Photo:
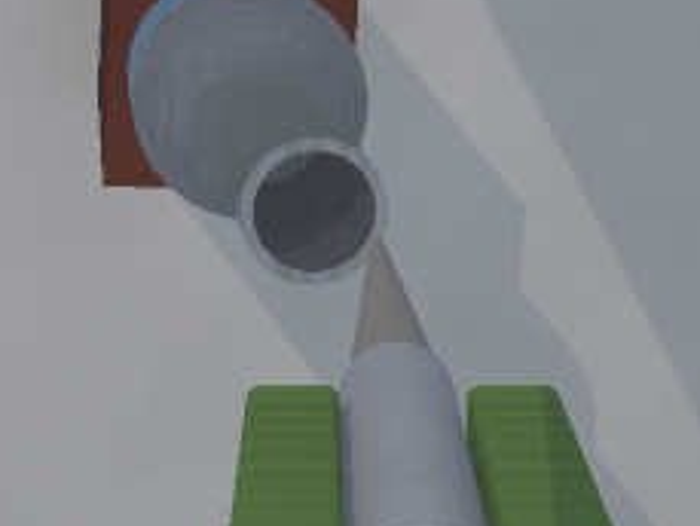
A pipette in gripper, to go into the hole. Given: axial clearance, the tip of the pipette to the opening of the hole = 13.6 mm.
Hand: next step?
Swing the pipette's back end 7.6° to the right, pivoting on its leading end. Move the pipette 6 mm to the left. Then guide it straight in.
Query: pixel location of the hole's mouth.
(314, 211)
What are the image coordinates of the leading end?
(376, 245)
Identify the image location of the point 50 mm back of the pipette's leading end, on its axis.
(394, 381)
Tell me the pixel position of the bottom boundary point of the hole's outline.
(314, 271)
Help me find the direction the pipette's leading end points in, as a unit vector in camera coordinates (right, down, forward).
[0.00, -0.14, 0.99]
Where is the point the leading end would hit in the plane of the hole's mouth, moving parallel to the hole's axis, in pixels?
(359, 218)
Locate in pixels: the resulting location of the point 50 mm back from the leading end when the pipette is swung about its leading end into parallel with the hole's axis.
(469, 380)
